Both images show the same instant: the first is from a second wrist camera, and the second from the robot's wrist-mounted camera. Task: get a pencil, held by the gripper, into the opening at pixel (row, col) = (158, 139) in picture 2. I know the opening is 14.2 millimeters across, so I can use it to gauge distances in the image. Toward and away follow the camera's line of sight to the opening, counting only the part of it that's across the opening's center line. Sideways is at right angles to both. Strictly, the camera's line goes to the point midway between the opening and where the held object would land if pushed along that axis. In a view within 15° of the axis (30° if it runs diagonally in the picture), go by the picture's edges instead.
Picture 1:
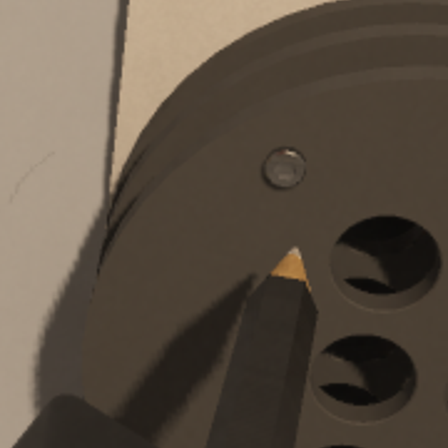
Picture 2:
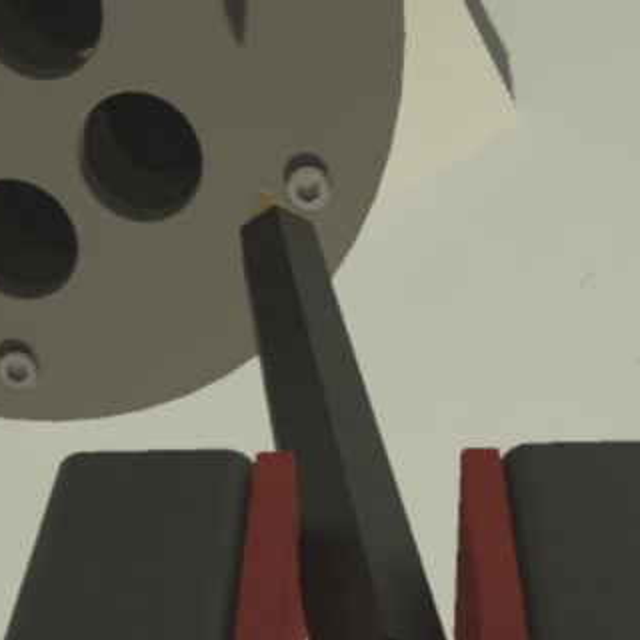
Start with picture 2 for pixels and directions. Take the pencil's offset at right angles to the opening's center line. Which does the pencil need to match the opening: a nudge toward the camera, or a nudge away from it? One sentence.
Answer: It needs a nudge away from the camera.
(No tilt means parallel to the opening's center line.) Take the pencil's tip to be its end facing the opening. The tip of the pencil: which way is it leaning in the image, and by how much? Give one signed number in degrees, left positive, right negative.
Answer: 8.3°
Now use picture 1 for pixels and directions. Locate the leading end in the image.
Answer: [295, 250]
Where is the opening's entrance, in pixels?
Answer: [385, 264]
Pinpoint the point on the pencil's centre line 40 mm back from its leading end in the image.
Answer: [256, 419]
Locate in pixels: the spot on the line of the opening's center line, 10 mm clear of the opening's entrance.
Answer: [390, 306]
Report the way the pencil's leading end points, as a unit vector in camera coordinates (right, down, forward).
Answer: [0.18, -0.29, 0.94]
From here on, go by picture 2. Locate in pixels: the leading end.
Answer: [264, 192]
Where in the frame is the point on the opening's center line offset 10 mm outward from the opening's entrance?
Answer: [124, 184]
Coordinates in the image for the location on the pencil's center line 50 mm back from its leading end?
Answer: [321, 423]
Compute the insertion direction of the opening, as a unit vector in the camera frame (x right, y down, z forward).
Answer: [0.01, -0.59, 0.81]
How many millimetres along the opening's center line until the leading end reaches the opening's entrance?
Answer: 12.8 mm
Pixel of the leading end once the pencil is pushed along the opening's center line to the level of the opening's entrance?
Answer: [272, 157]
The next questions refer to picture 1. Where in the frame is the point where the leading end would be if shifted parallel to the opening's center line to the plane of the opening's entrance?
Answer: [294, 199]
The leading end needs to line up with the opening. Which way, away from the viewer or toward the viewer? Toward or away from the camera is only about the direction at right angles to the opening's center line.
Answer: away
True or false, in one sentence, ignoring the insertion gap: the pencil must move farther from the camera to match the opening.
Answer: True, it must move farther from the camera.
